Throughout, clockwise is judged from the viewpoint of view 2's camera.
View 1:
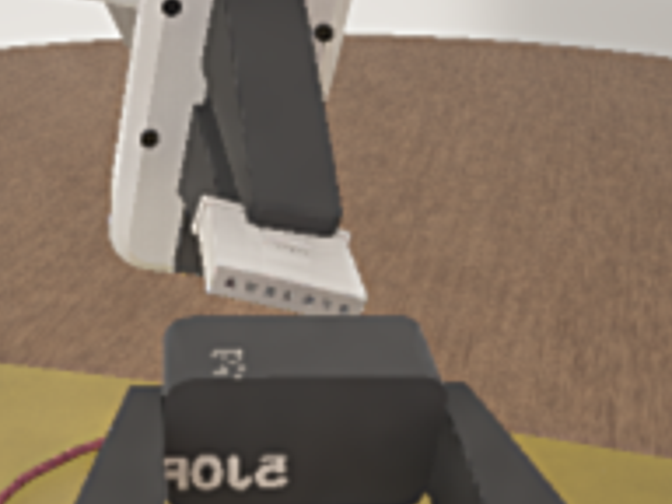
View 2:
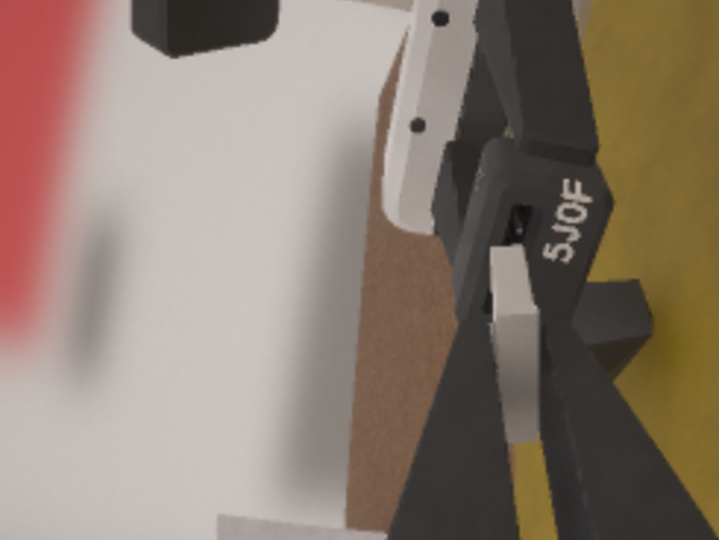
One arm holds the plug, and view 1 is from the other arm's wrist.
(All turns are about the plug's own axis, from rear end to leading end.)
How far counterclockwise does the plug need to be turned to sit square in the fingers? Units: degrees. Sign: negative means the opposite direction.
-6
